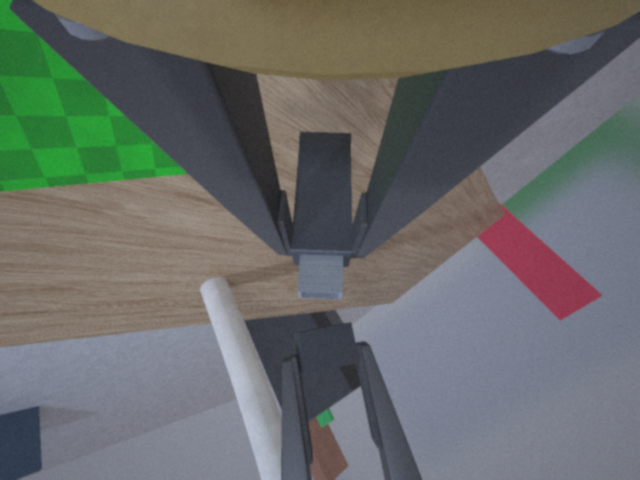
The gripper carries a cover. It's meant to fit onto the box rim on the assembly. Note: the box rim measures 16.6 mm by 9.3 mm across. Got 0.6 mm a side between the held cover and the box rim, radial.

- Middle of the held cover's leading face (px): (321, 327)
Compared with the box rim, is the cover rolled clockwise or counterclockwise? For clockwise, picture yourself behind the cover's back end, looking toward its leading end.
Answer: Clockwise
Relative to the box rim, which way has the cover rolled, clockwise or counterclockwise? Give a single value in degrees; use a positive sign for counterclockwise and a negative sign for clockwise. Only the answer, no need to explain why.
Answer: -12.4
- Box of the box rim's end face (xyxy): [297, 291, 342, 299]
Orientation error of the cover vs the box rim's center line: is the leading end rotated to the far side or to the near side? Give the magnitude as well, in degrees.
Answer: Near side, 8.6 deg
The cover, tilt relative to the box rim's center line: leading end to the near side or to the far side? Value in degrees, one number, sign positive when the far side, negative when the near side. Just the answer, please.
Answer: -8.6
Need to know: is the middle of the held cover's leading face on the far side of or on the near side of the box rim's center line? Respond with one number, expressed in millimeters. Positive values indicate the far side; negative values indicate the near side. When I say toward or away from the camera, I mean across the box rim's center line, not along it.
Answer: +13.2
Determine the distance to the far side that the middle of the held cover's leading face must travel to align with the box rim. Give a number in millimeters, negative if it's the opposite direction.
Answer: -13.2
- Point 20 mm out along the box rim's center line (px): (318, 351)
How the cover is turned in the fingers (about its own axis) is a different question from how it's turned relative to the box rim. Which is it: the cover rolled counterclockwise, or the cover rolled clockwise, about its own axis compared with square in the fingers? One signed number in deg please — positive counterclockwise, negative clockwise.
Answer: -12.4
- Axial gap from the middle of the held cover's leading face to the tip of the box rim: 9.6 mm
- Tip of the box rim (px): (320, 295)
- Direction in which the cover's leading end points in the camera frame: [-0.18, -0.94, 0.29]
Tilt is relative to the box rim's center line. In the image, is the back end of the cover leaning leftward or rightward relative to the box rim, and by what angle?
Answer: Rightward, 12.4°
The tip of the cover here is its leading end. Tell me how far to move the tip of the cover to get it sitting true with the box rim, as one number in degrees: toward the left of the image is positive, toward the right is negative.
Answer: -12.4°
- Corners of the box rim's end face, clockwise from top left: (297, 291), (342, 293), (341, 299), (299, 298)
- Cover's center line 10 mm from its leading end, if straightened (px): (321, 354)
